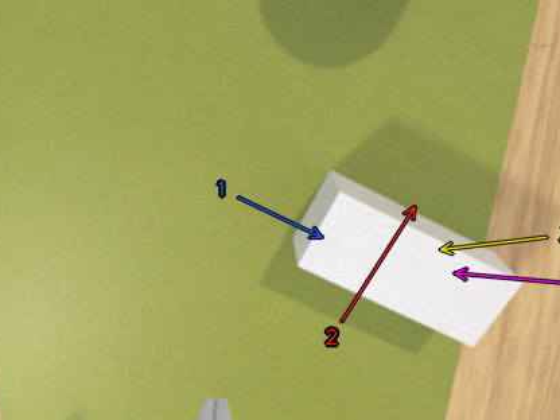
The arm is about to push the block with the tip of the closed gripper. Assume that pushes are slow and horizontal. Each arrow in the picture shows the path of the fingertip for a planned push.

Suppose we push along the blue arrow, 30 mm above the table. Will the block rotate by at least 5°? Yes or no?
No
